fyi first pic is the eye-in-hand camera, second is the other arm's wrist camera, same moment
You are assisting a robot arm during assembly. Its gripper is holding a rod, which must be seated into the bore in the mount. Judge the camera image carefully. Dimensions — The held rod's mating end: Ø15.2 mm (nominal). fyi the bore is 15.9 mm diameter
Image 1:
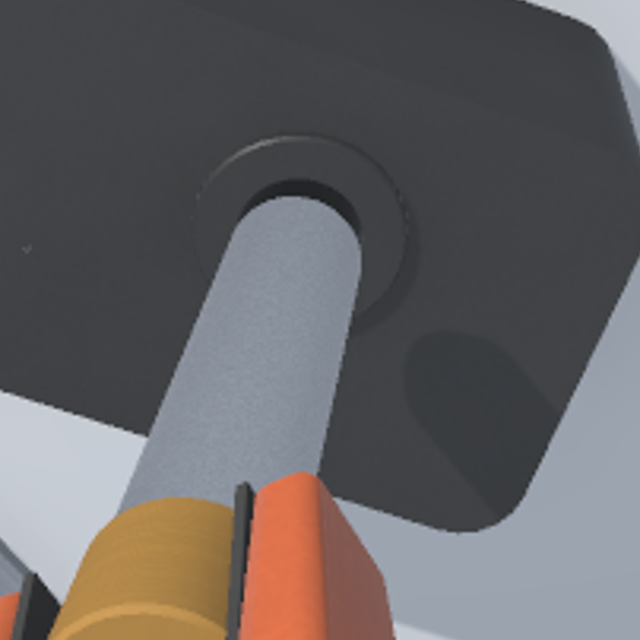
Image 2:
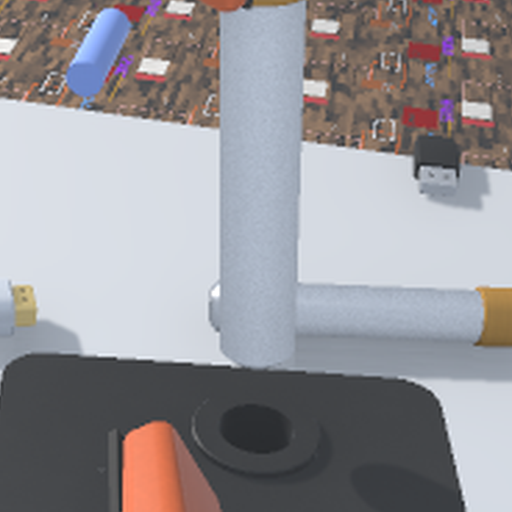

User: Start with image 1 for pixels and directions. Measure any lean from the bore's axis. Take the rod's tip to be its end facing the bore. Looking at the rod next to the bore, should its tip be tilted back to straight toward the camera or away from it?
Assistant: Its tip should be tilted back toward the camera.
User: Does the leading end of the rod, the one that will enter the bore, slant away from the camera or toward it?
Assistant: away
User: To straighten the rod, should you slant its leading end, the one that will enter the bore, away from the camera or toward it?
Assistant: toward
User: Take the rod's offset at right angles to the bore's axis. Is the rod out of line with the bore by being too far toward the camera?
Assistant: Yes
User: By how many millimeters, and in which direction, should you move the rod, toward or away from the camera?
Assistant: 5.3 mm away from the camera
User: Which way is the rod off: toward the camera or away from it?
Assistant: Toward the camera, 5.3 mm.
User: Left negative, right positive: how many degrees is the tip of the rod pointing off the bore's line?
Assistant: 4.0°
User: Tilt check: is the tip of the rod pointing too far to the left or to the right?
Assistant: right
